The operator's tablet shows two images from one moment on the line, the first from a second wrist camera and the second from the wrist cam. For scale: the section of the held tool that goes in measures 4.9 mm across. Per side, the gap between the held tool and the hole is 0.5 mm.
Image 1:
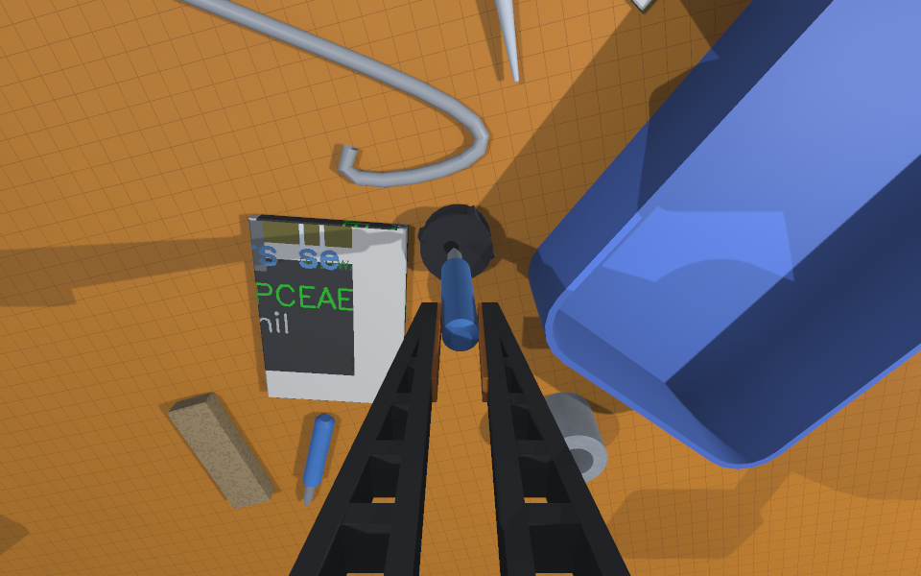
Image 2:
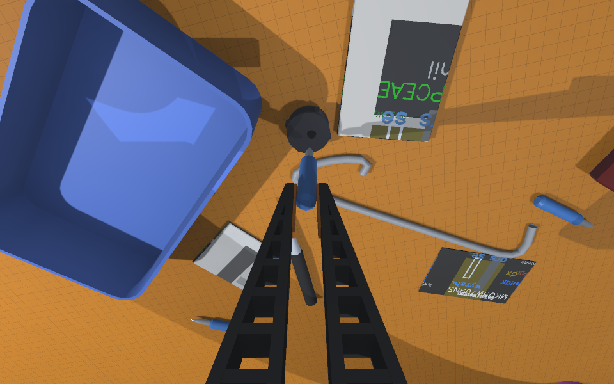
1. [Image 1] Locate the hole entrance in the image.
[451, 248]

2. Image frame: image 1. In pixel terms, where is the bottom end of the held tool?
[453, 248]

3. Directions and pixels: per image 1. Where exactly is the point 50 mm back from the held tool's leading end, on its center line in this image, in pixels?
[459, 318]

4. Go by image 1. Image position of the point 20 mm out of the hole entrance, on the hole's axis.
[450, 269]

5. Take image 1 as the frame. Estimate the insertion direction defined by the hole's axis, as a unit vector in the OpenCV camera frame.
[0.00, -0.42, 0.91]

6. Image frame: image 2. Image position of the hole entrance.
[311, 134]

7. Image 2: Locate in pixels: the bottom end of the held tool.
[309, 147]

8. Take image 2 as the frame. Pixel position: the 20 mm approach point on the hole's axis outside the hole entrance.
[312, 147]

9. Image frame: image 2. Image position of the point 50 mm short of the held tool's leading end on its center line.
[306, 191]

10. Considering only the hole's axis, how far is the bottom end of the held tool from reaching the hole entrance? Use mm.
11.0 mm

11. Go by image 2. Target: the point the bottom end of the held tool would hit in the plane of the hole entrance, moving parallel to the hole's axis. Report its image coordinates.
[309, 140]

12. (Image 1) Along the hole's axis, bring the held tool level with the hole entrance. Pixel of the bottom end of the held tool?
[454, 238]

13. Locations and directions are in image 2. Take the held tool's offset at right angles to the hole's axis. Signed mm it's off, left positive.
1.3 mm

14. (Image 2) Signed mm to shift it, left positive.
-1.3 mm

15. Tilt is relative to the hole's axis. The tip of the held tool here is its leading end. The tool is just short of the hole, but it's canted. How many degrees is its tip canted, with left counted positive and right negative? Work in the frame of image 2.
-2°

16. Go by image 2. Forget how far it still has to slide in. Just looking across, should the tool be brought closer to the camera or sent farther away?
closer

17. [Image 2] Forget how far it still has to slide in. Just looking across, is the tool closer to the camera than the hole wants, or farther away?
farther away

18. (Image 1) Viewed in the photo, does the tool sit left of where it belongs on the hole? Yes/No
No

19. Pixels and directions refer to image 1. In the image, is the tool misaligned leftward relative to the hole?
No
